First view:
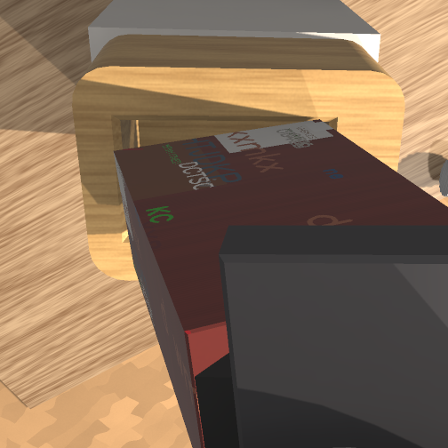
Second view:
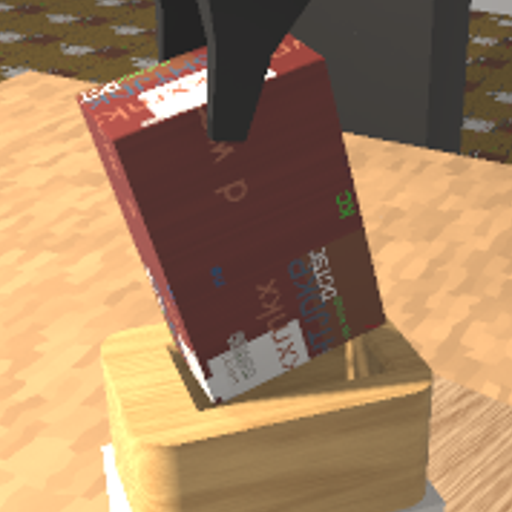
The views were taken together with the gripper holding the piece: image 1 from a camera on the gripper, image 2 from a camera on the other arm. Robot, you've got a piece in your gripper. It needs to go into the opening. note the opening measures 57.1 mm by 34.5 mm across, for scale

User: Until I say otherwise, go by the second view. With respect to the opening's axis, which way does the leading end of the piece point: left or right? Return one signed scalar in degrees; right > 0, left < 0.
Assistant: 13
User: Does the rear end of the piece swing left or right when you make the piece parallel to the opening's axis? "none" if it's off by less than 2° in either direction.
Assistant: Right
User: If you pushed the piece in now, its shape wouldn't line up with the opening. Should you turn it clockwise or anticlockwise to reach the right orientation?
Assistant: Turn it clockwise.
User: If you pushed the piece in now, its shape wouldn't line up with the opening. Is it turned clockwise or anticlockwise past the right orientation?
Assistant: It's turned anticlockwise past it.
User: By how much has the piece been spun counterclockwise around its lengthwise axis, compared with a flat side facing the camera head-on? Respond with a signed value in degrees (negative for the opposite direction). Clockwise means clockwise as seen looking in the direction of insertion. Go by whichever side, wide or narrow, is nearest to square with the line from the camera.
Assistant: 14
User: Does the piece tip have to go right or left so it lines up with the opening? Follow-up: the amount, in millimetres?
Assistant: Left, 0.3 mm
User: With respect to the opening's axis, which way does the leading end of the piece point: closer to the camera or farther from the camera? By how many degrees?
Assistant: Farther, 6°
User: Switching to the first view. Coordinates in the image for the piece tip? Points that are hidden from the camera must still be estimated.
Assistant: (226, 191)
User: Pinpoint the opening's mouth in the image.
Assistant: (227, 181)
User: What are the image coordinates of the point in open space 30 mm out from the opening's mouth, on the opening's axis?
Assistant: (229, 229)
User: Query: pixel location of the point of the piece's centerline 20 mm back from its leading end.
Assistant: (248, 220)
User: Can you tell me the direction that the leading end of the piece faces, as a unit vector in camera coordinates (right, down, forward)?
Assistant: [-0.36, -0.41, 0.84]
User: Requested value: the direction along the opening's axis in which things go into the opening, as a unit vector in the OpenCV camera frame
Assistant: [-0.12, -0.46, 0.88]
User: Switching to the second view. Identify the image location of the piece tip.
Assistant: (280, 336)
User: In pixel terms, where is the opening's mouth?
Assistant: (280, 357)
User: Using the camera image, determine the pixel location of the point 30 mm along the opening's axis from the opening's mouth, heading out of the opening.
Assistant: (278, 269)
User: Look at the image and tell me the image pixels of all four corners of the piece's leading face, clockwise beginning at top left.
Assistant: (178, 349), (337, 275), (385, 323), (216, 405)
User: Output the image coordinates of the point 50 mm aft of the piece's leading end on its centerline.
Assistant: (235, 194)
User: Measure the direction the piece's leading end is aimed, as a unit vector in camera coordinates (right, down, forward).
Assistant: [0.16, 0.76, 0.63]
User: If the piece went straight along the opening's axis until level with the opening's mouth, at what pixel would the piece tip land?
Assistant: (281, 357)
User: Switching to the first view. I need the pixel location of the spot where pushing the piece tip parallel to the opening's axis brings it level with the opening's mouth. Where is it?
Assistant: (226, 181)
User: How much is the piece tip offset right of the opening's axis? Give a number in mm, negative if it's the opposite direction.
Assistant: -0.3
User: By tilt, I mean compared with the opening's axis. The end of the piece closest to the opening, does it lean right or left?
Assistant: It leans left.
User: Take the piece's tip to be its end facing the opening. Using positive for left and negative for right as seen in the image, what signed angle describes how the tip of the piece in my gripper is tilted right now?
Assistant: 14°
